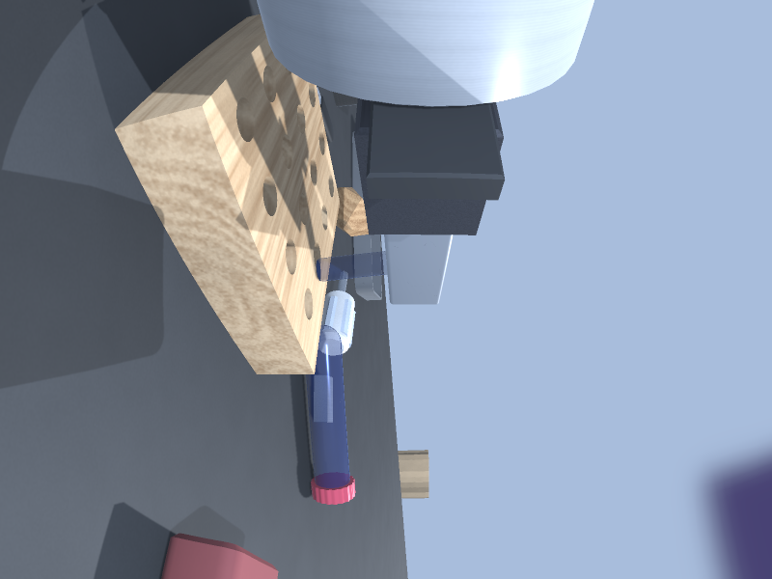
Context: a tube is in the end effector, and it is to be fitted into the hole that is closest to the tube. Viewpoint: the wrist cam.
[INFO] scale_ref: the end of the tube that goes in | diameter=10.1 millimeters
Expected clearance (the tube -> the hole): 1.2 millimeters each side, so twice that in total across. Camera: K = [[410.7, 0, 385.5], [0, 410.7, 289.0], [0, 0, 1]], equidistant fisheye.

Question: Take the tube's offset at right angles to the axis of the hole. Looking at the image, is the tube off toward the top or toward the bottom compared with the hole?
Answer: It's off toward the bottom of the image.
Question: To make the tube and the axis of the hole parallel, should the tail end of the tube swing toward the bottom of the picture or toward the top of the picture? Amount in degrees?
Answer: Down, 3°
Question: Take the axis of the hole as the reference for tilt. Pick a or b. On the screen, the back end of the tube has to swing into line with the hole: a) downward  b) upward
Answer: a
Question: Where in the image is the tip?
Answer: (318,270)
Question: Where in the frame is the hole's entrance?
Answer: (317,256)
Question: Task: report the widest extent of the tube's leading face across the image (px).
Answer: 21 px
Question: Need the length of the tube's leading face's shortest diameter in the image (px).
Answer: 4 px
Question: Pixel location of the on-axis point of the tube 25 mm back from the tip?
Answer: (375,263)
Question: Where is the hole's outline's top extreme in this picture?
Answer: (316,241)
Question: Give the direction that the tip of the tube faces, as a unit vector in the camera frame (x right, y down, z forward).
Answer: [-0.99, 0.10, 0.04]
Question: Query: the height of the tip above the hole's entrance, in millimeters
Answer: 0.5 mm
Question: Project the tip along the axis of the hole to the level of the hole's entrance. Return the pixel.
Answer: (317,270)
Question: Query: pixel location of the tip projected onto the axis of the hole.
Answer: (318,256)
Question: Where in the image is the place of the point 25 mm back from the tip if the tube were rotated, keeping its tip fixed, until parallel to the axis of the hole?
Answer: (376,267)
